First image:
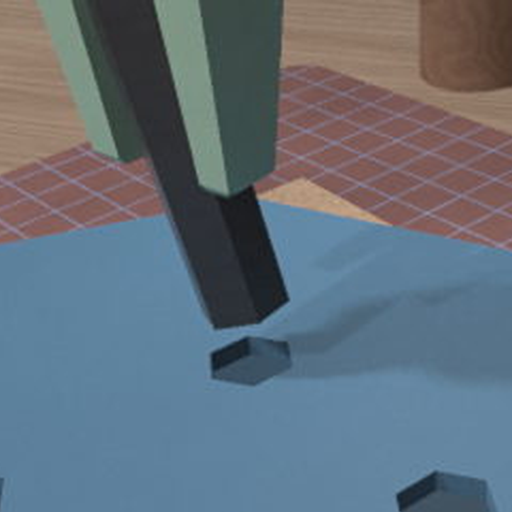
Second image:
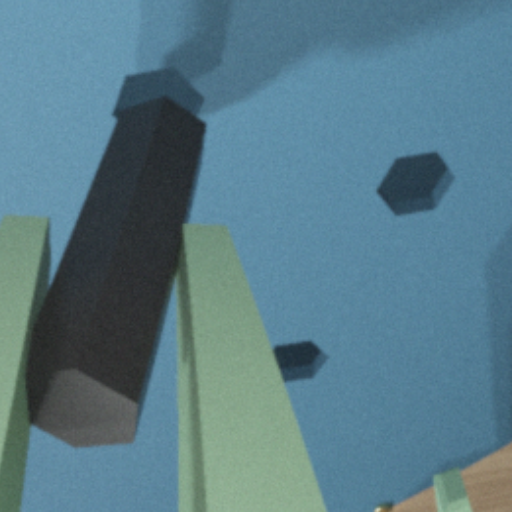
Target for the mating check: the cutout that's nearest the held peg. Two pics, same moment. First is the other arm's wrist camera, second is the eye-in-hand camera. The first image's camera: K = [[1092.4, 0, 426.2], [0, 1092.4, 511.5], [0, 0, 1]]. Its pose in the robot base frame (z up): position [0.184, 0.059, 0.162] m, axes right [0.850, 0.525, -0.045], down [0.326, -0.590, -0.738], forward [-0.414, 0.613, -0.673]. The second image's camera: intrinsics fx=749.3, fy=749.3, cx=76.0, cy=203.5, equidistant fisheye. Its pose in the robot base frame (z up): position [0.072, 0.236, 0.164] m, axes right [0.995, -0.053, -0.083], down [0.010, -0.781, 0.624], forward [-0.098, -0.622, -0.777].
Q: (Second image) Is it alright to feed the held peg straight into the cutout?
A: No. Swing the held peg's tail end 10 degrees right, pivoting on its tip. Turn it 15 degrees clockwise, as seen from its tail end. Move the held peg 1 mm left and 1 mm away from the camera. Then push it straight in.
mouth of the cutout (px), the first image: (250, 360)
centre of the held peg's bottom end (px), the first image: (246, 307)
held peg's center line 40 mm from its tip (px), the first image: (159, 56)
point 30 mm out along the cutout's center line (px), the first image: (219, 194)
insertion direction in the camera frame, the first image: [0.04, 0.74, 0.67]
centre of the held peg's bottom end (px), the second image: (162, 137)
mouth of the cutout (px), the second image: (157, 106)
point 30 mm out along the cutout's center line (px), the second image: (158, 225)
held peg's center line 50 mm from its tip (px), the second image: (76, 406)
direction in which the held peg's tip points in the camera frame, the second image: [0.26, -0.63, 0.73]
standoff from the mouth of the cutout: 10 mm
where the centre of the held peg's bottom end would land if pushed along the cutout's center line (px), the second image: (161, 103)
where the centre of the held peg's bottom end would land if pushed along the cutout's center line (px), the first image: (255, 359)
